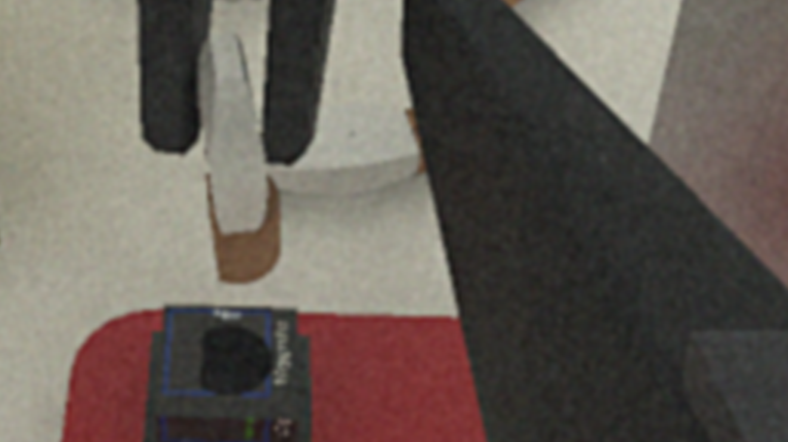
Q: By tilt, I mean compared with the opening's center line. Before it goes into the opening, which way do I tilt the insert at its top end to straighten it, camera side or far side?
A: Far side
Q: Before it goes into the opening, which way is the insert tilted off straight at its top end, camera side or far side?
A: Camera side
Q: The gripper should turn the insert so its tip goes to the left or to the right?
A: So the tip goes to the left.
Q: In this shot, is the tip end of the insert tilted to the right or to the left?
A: It's tilted to the right.
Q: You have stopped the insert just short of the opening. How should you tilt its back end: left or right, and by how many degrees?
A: Right, 2°
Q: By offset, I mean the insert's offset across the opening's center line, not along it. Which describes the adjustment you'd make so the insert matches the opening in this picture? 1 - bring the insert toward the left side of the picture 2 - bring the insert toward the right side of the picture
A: 1
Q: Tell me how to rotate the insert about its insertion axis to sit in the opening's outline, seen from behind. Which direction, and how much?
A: Clockwise, 9 degrees
